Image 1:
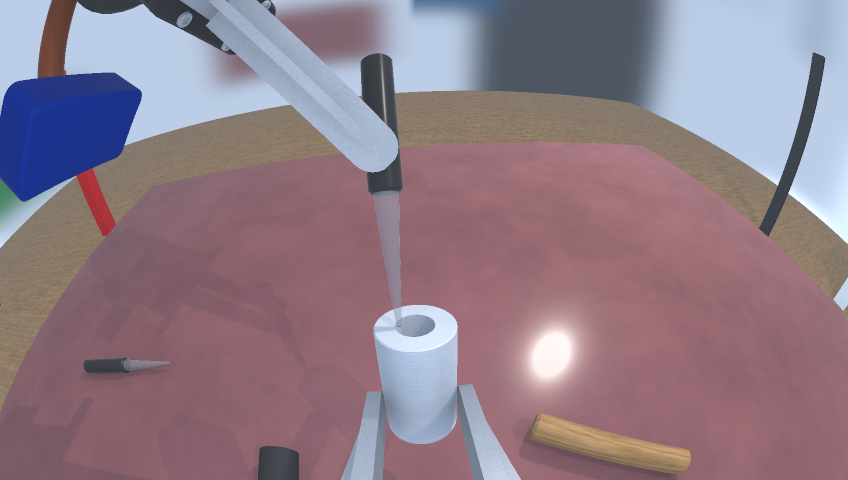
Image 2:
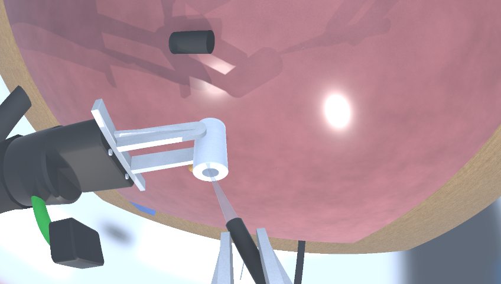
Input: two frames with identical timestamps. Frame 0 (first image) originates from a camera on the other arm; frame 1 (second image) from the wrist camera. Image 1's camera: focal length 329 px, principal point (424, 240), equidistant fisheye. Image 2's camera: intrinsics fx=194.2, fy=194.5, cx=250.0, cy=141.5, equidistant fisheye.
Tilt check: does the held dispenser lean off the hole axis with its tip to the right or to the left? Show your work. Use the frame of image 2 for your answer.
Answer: Tip at (209, 169)
50 mm back along its center line: (239, 234)
If it were straight, that would be at (211, 241)
The difference has a component of 28.5 px to the right
At about 1.71 px/mm, that's 28.5 / 1.71 = 16.7 mm
Its back end leans asin(16.7 / 50) = 20° that way, so its tip points to the left
Answer: Left

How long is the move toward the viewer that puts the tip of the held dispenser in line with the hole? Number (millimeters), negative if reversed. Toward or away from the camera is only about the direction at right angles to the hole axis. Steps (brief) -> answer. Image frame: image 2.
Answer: Image 2: tip at (209, 169), hole at (210, 172)
Image 1: tip at (399, 326), hole at (415, 325)
Let g be the gap along the axis, d the offset away from image 2's camera, and s the offset to the right in image 2
s ≈ -1.0 mm
In image 2 it looks -2.1 mm out along the axis: 0.85 g + 0.52 d = -2.1
In image 1 it looks -4.8 mm across the axis (right is positive): 1.0 d + 0.05 s = -4.8
Solving: g = 0.4 mm, d = -4.8 mm
Answer: -4.8

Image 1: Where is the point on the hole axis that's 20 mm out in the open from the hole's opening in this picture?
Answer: (410, 265)

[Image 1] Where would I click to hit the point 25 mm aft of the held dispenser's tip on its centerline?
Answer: (390, 244)

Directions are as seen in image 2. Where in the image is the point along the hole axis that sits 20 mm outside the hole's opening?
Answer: (211, 198)

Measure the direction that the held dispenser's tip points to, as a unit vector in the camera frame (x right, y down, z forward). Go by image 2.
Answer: [-0.45, -0.69, 0.57]

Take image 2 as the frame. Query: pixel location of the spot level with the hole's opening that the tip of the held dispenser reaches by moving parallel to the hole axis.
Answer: (209, 169)

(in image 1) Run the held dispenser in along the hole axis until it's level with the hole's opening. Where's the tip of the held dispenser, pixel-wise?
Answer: (399, 327)

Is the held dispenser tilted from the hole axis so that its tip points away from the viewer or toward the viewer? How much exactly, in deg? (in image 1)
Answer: 20° toward

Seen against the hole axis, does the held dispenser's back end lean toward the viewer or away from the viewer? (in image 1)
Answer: Away

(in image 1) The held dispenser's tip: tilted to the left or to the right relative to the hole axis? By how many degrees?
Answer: 1° right
